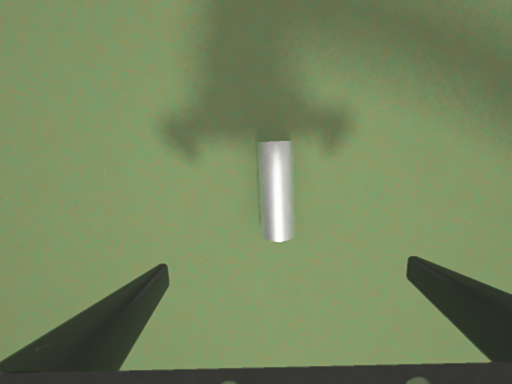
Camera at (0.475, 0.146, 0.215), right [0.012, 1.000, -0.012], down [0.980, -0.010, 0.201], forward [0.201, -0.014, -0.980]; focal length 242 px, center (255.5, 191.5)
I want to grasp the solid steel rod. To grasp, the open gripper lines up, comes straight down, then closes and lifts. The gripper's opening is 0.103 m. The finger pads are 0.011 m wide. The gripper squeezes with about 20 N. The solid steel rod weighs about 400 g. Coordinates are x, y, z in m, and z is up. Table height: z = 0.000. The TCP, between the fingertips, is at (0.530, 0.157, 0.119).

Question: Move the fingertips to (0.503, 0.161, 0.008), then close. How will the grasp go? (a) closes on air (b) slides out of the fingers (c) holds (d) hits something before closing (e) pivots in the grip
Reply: c

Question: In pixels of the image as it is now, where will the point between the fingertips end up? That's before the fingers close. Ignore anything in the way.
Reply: (276, 175)

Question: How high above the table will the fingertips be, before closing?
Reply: 0.008 m

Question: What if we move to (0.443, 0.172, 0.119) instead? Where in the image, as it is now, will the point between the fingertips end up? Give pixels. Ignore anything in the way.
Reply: (332, 50)

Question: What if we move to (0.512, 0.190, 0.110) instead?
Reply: (357, 225)

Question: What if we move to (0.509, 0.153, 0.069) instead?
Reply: (270, 197)

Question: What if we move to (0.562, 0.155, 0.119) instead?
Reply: (280, 334)
